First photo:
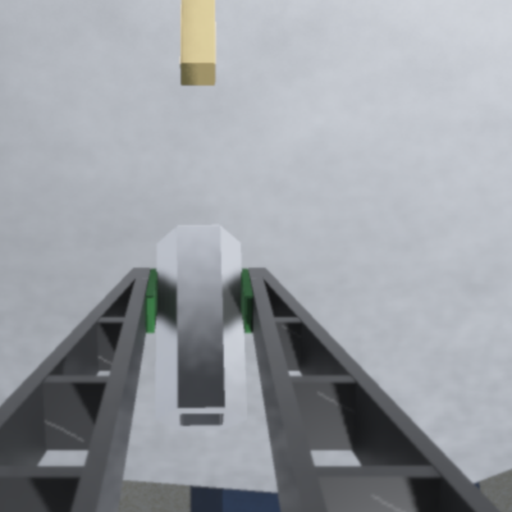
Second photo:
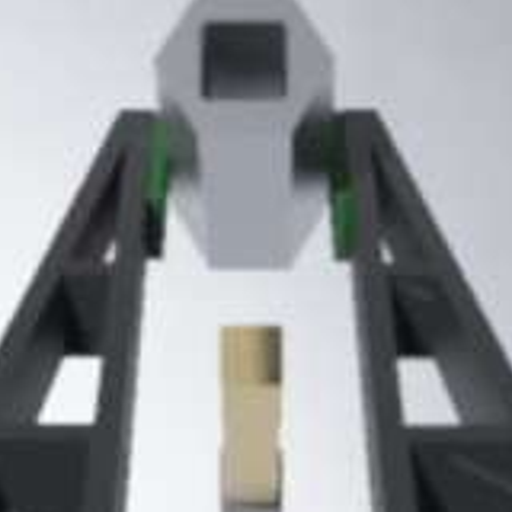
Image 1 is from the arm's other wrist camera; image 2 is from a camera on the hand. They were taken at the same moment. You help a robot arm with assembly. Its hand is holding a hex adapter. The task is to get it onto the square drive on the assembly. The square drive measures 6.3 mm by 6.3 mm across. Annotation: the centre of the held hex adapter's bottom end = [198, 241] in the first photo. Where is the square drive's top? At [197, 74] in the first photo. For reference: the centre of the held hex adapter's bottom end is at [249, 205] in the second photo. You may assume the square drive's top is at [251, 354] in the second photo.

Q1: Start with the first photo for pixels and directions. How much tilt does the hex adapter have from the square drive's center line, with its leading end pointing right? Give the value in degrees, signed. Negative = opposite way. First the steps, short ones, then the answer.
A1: Leading end at [198, 241]
30 mm back along its center line: [201, 414]
If it were straight, that would be at [198, 412]
The difference has a component of 2.8 px right
At about 6.49 px/mm, that's 2.8 / 6.49 = 0.4 mm
Its tail end leans asin(0.4 / 30) = 1° that way, so its leading end points left
Final answer: -1
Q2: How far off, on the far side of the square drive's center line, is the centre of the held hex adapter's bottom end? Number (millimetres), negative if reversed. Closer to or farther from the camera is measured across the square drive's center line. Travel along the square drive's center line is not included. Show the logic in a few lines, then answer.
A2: The first photo: leading end at [198, 241], square drive at [197, 74]
The second photo: leading end at [249, 205], square drive at [251, 354]
Let g be the gap along the axis, d the offset away from the first photo's camera, and s the offset to the right in the first photo
s ≈ 0.1 mm
In the first photo it looks 27.5 mm out along the axis: 0.77 g + 0.64 d = 27.5
In the second photo it looks 13.0 mm out along the axis: 0.28 g + 0.96 d = 13.0
Solving: g = 32.3 mm, d = 4.1 mm
Final answer: 4.1
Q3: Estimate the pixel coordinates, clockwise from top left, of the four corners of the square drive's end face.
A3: [180, 62], [215, 62], [215, 85], [180, 85]
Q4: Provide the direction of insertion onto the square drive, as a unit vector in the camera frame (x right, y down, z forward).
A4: [0.00, -0.90, 0.44]
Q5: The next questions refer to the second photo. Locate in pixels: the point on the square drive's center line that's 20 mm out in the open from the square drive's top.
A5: [251, 294]
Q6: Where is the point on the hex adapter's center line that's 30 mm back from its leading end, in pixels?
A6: [244, 65]
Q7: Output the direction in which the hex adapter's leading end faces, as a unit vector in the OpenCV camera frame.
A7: [0.04, 0.49, 0.87]
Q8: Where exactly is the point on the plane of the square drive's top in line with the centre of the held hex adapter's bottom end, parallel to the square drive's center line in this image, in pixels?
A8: [249, 312]
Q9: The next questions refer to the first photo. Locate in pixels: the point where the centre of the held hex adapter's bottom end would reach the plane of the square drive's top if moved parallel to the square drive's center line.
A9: [198, 90]
